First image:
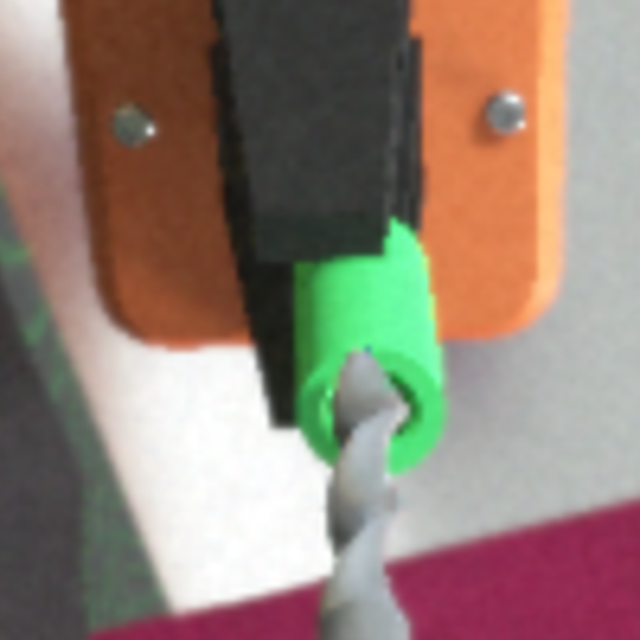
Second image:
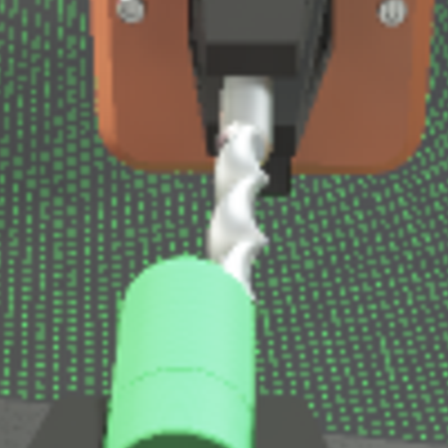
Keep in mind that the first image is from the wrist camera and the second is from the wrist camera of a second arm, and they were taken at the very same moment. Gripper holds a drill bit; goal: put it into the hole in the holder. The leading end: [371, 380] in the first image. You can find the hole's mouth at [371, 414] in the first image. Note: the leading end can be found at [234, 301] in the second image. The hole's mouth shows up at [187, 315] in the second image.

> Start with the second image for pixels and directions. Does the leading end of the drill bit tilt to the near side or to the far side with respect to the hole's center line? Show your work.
Leading end at [234, 301]
50 mm back along its center line: [247, 93]
If it were straight, that would be at [235, 72]
The difference has a component of 19.9 px to the far side
At about 8.33 px/mm, that's 19.9 / 8.33 = 2.4 mm
Its rear end leans asin(2.4 / 50) = 3° that way, so its leading end points to the near side
Answer: Near side
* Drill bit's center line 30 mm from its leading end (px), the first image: [364, 602]
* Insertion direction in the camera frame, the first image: [-0.07, -0.62, 0.78]
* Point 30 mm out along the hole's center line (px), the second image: [196, 159]
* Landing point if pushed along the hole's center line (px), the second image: [233, 314]
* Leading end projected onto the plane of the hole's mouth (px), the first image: [370, 367]
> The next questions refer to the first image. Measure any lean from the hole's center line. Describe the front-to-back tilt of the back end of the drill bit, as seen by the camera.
Leaning toward the camera
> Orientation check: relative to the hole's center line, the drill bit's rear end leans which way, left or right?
Left
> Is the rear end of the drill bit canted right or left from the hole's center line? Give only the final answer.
Left
